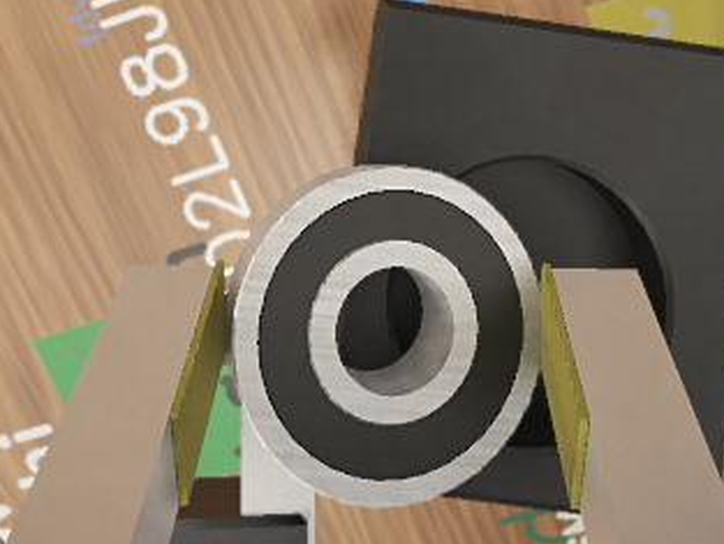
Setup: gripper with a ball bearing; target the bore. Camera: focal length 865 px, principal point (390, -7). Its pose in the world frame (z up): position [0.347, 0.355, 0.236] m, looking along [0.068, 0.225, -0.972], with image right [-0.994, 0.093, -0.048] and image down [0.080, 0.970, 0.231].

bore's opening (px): (531, 302)
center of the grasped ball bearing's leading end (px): (370, 312)
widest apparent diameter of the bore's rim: 290 px
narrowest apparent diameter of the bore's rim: 274 px
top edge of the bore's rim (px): (528, 161)
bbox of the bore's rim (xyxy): [392, 161, 668, 450]
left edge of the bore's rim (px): (392, 304)
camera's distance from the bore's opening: 12.4 cm
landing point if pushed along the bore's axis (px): (369, 304)
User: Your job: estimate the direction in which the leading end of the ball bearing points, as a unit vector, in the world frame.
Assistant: [0.33, 0.37, -0.87]
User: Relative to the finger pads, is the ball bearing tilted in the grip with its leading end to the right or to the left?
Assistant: left
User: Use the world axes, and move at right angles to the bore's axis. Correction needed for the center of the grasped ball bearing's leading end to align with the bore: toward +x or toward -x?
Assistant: -x
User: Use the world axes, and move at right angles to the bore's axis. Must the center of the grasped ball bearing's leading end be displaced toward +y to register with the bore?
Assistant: yes
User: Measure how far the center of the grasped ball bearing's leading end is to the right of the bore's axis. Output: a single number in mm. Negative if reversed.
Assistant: -22
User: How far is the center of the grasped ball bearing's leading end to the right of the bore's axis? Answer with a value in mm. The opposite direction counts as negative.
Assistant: -22
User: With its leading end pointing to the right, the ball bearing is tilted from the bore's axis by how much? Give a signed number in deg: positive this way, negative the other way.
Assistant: -12
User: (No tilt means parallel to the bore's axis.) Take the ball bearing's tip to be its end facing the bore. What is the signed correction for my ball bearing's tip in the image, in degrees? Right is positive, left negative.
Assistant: 12°
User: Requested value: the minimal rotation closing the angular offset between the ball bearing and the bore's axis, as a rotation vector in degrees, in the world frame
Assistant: [-3, 11, 4]
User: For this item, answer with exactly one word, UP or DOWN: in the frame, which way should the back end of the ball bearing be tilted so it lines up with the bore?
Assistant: DOWN
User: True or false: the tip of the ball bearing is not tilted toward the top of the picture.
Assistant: True
